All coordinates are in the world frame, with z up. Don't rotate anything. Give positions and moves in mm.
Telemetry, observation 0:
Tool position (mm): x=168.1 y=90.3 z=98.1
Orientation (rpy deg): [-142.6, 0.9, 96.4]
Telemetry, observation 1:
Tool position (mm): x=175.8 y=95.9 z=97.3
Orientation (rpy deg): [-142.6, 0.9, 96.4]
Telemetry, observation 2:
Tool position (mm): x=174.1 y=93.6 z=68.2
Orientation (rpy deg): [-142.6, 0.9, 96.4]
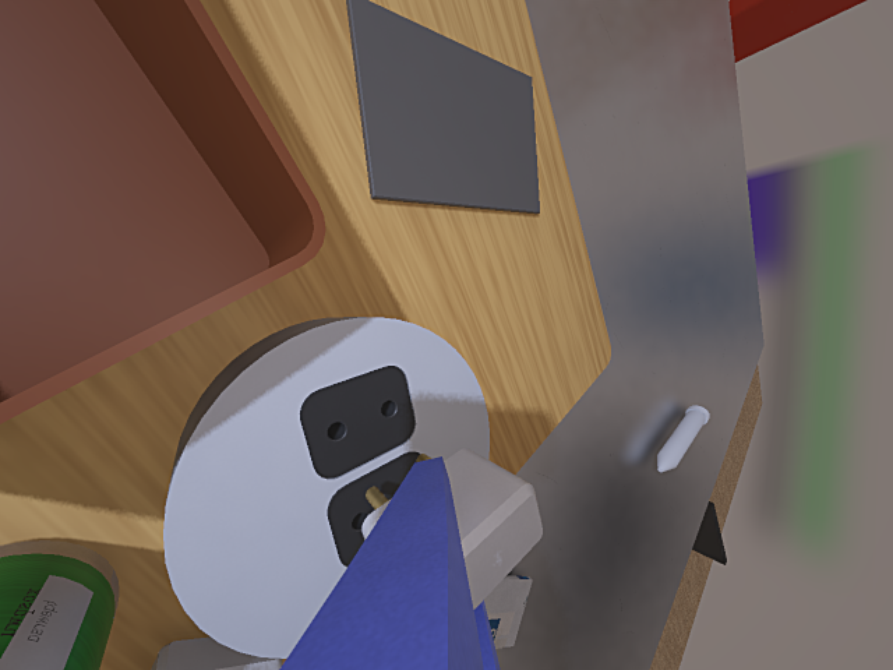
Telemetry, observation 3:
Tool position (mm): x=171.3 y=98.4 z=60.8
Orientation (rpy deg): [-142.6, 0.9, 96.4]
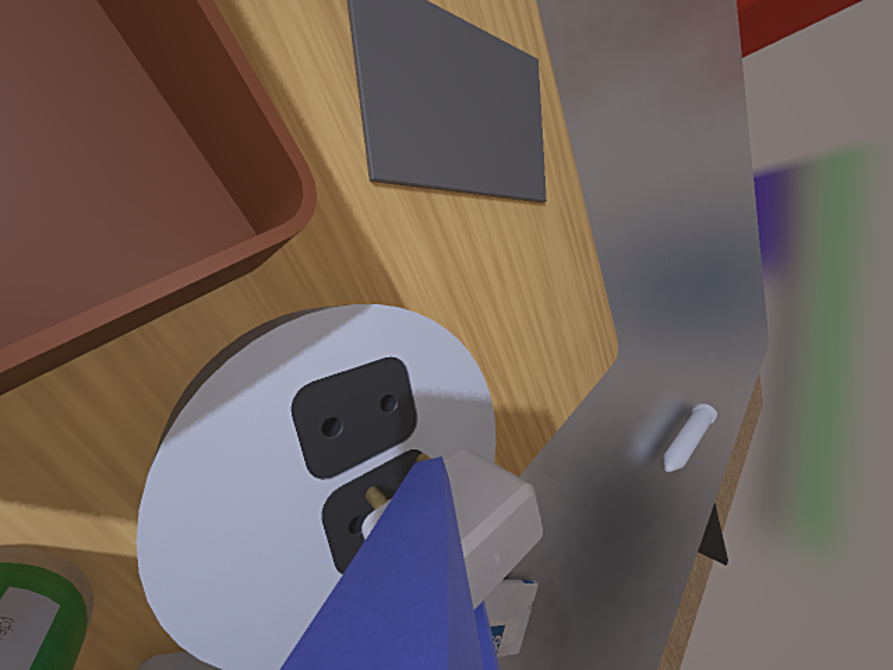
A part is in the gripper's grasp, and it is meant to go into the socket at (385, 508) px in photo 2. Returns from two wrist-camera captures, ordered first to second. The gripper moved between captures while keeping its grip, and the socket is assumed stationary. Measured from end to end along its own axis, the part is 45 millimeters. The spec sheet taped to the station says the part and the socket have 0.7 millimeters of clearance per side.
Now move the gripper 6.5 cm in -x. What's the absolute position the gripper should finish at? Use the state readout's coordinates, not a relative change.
x=106.3 y=98.4 z=60.8

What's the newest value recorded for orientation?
[-142.6, 0.9, 96.4]

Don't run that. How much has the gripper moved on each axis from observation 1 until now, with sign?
x=-4.5 y=2.5 z=-36.5
